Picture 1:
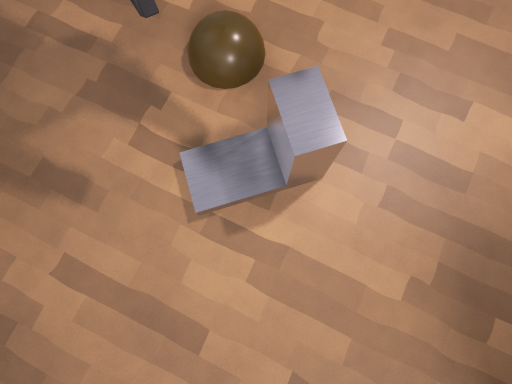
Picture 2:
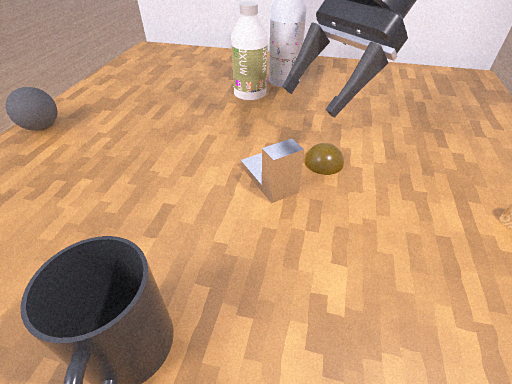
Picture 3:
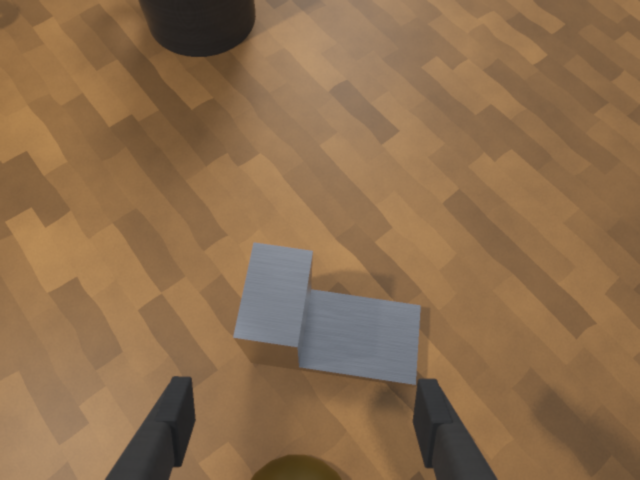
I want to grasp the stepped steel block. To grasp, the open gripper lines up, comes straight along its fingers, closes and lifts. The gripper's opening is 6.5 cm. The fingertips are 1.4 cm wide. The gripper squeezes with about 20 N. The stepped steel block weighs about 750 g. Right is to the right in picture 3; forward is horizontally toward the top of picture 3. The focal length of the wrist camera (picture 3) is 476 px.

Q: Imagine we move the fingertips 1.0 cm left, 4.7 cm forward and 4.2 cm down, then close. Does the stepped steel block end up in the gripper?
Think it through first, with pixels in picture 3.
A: Open fingertips: [202, 287] and [360, 289]
Their height above the table: 6.5 cm
Way in: clear.
The fingers overlap it by 1.0 cm from their tips.
Width at the pads: 2.7 cm
Once gripped, the pads press on it about 10° from head-on.
Weight: about 750 g
Center of mass: [303, 320]
The pads can hold that.
Answer: Yes.

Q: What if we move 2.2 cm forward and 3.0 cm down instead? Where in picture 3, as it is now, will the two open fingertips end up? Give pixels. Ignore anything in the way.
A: [217, 342] and [392, 344]

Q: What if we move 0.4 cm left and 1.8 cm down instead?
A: [192, 402] and [390, 404]

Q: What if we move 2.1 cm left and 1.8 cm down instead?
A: [142, 402] and [340, 404]

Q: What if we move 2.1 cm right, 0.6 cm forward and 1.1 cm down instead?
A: [270, 380] and [471, 382]
